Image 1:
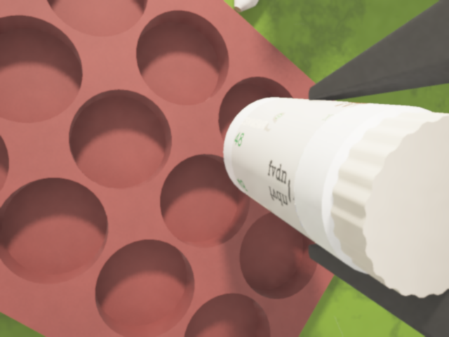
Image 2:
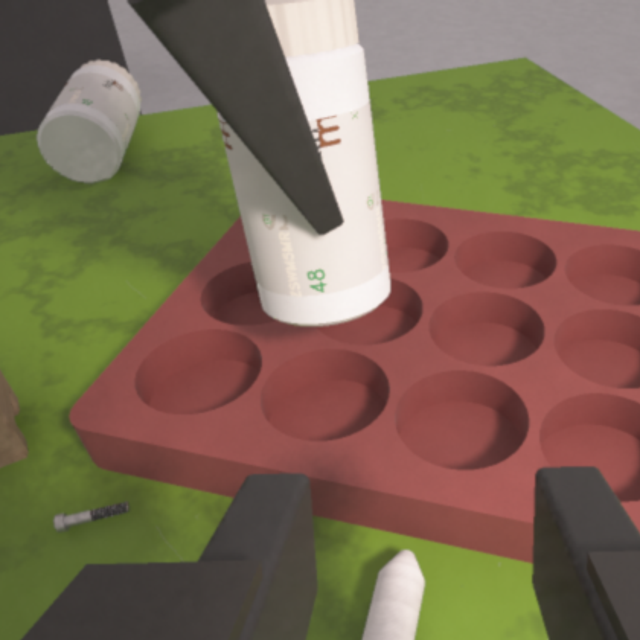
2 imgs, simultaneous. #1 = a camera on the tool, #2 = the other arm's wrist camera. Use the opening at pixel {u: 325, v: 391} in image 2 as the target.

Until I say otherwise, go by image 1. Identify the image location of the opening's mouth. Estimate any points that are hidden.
(260, 121)
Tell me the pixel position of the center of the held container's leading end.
(270, 149)
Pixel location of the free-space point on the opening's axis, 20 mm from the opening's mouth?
(278, 115)
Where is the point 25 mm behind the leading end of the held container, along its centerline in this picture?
(297, 158)
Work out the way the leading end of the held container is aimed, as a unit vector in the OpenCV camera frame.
[-0.31, -0.19, 0.93]
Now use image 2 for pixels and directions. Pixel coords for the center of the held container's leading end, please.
(327, 298)
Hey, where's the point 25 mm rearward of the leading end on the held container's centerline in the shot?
(315, 230)
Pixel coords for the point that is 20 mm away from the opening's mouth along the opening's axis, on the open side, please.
(319, 350)
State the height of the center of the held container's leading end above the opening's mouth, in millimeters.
29
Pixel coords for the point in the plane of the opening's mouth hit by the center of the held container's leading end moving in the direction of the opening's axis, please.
(335, 357)
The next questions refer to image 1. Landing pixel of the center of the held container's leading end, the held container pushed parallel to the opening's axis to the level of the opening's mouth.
(245, 152)
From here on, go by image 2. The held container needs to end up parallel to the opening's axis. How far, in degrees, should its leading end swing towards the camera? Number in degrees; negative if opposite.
-12
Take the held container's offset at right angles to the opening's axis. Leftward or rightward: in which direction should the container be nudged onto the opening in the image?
Leftward
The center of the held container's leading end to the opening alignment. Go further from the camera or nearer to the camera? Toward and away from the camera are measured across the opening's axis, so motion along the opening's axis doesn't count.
Nearer
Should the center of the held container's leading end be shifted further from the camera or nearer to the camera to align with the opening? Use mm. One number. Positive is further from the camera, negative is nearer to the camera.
-18
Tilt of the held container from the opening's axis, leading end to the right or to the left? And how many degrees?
2 degrees right
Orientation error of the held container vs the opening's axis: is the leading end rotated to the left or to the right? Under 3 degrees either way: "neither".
neither
